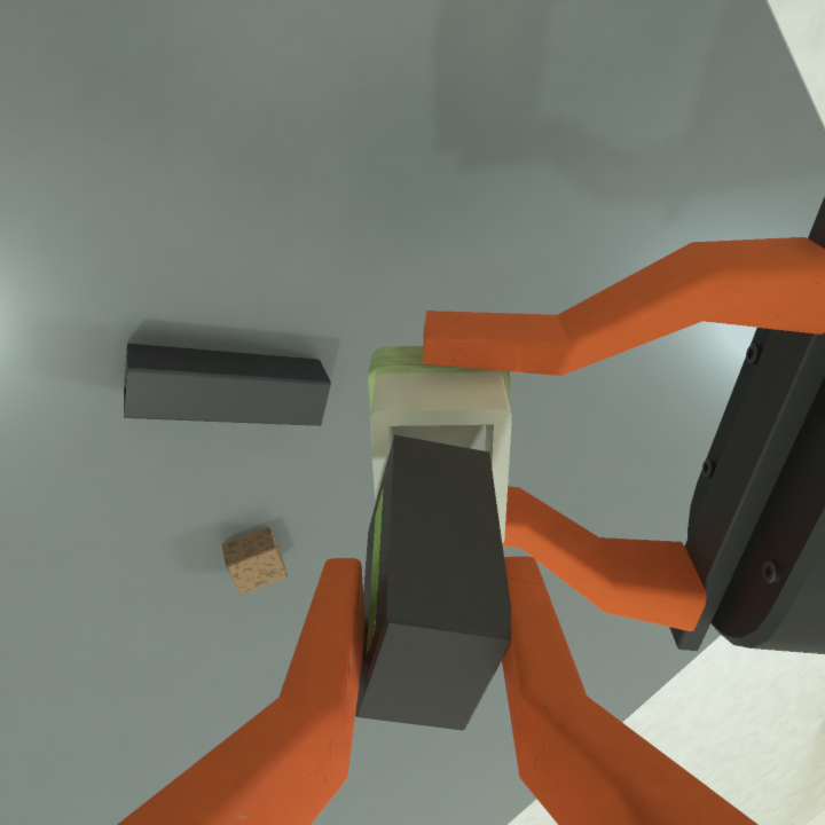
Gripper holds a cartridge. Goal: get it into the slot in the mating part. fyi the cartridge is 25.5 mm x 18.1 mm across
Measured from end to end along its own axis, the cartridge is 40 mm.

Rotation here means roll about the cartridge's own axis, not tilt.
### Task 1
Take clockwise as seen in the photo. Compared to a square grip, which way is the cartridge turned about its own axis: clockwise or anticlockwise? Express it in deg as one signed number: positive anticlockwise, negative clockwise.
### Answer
-14
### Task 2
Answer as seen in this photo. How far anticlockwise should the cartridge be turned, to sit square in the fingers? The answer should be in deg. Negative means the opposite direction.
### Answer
14
